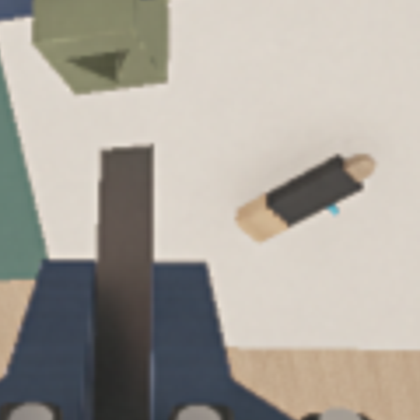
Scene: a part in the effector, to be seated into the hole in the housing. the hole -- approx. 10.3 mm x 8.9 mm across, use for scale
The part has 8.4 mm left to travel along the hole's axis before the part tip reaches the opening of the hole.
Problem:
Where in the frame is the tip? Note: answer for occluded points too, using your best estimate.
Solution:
[131, 152]
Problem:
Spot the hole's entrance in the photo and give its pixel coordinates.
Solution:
[101, 65]
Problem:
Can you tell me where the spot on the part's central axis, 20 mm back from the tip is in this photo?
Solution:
[128, 285]
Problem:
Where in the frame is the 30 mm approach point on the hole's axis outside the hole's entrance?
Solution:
[93, 269]
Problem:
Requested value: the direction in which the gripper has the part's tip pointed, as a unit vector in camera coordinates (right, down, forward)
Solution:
[0.01, -0.86, 0.50]
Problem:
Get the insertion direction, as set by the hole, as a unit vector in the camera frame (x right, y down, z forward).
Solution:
[0.01, -0.86, 0.50]
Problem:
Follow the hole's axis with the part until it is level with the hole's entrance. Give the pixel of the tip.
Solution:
[132, 102]
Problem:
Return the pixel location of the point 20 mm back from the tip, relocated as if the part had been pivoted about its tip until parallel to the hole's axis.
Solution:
[128, 285]
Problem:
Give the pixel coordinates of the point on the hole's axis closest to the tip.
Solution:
[99, 118]
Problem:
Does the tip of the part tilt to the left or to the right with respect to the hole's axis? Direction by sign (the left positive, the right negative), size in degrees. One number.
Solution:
0
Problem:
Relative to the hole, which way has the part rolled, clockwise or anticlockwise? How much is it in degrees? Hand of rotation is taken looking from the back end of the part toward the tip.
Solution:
Can't tell exactly from this view: somewhere between 8° clockwise and 21° anticlockwise. A closer look or another angle would help.
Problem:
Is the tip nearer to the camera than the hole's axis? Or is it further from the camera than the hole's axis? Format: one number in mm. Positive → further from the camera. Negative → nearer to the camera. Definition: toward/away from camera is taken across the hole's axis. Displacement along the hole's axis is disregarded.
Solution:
11.6
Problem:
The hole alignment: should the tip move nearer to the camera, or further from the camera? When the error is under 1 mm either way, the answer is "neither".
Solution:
nearer
